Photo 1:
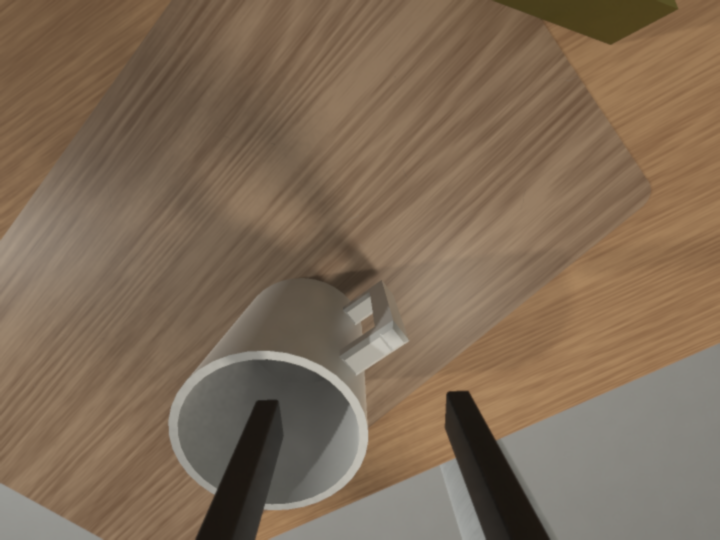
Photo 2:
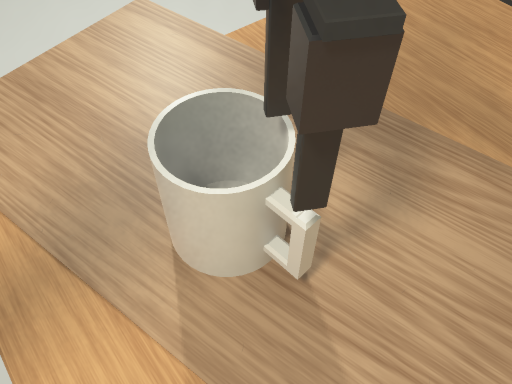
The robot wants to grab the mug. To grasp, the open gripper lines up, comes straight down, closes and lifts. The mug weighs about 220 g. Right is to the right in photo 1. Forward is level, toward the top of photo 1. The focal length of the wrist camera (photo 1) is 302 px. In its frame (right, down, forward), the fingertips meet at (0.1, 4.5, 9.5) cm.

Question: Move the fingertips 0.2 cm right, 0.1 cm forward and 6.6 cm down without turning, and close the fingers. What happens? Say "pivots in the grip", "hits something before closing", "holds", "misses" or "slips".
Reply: hits something before closing

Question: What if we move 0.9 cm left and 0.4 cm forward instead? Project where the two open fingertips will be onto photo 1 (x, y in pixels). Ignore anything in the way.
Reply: (253, 408) and (418, 400)

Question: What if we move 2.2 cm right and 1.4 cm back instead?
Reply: (352, 451) and (507, 443)

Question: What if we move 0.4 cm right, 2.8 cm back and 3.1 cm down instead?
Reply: (311, 415) and (427, 410)

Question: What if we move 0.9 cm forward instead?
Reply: (280, 393) and (446, 385)
